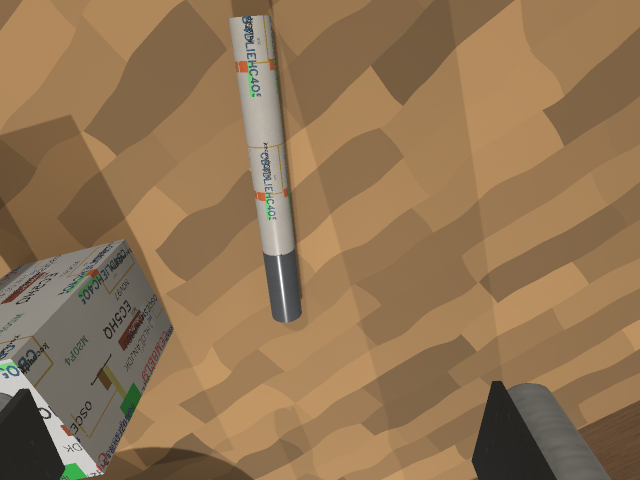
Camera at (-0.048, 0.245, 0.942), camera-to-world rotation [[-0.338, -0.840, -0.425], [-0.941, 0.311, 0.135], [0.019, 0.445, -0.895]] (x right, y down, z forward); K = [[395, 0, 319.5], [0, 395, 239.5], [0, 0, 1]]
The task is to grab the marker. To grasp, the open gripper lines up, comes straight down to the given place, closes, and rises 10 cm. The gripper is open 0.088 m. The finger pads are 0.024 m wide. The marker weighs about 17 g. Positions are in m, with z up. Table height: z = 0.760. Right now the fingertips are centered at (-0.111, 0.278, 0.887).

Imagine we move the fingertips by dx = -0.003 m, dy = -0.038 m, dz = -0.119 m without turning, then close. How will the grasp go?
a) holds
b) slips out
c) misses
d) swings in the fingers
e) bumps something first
e

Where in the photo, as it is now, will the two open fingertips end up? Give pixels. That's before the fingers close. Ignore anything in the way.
(275, 189) and (464, 187)

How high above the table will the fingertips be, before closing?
0.008 m

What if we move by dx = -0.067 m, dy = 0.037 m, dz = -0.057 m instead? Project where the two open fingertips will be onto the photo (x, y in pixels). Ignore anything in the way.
(154, 434) and (365, 430)

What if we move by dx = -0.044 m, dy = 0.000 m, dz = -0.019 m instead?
(183, 468) and (480, 462)

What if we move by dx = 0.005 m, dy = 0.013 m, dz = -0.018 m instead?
(37, 363) and (397, 357)

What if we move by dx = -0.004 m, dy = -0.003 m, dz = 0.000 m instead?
(74, 440) and (496, 432)
